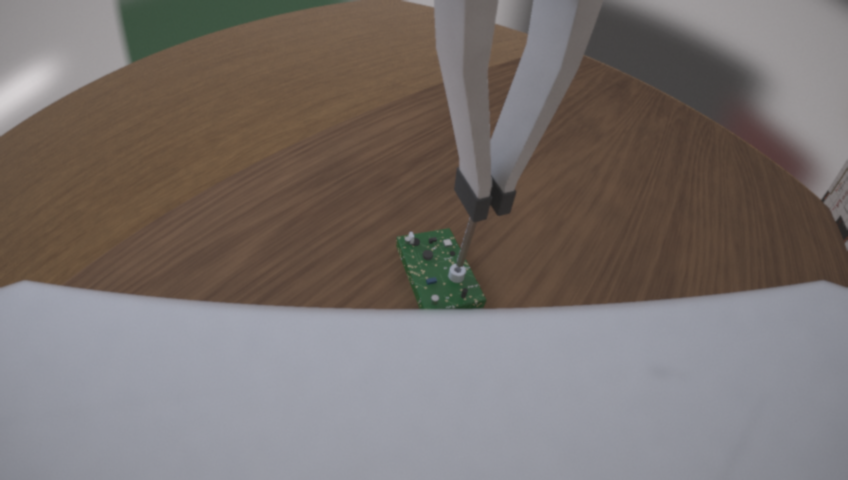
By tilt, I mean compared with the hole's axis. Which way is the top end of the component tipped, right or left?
It's tipped right.
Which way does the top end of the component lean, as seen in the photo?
Right
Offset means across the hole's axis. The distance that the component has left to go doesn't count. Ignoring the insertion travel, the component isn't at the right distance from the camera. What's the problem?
It's too close to the camera.
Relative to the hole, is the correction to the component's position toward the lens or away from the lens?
Away from the lens
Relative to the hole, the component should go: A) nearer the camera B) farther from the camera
B
